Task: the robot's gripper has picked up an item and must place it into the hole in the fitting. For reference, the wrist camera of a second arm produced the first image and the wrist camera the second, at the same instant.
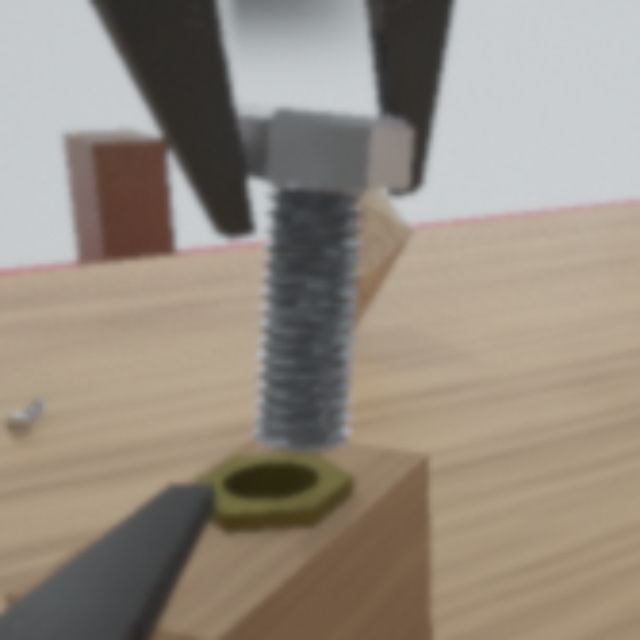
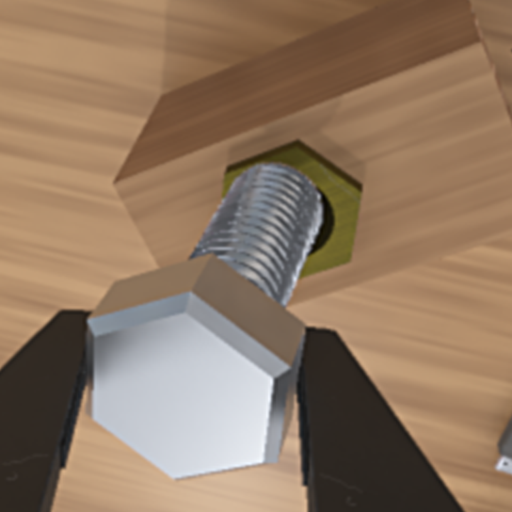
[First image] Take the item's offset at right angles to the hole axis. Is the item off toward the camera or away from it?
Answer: toward
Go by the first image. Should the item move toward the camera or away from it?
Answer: away
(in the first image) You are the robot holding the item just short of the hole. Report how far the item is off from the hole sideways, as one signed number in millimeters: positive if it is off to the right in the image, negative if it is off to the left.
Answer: +7 mm
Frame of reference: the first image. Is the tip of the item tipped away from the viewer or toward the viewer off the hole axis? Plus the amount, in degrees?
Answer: toward, 4°
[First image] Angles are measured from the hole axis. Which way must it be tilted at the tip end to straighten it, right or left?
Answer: right
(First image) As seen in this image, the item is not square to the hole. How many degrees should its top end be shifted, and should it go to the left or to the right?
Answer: 6 degrees, to the left
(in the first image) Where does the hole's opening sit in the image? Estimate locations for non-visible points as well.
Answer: (271, 480)
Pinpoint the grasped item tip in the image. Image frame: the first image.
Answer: (300, 440)
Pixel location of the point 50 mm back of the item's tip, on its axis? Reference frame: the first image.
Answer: (315, 195)
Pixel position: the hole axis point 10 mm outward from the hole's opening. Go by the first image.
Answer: (268, 436)
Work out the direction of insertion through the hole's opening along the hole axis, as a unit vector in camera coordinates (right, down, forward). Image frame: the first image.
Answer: [0.00, 0.95, 0.30]
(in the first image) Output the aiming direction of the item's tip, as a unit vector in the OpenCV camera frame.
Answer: [-0.10, 0.97, 0.22]
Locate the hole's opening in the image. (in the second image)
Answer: (288, 219)
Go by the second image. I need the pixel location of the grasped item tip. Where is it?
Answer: (276, 203)
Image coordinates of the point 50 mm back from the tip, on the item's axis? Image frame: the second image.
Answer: (209, 338)
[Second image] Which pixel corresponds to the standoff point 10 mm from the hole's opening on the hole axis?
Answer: (284, 240)
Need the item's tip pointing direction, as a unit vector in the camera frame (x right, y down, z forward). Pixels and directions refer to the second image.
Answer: [0.27, -0.43, 0.86]
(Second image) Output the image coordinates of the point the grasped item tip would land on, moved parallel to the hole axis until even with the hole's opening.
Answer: (281, 180)
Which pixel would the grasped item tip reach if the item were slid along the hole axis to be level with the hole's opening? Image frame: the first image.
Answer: (303, 491)
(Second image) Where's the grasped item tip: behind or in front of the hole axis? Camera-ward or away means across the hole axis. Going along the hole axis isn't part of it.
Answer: in front
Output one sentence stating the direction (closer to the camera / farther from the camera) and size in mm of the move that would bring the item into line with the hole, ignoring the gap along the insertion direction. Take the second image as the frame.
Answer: Move it 9 mm farther from the camera.
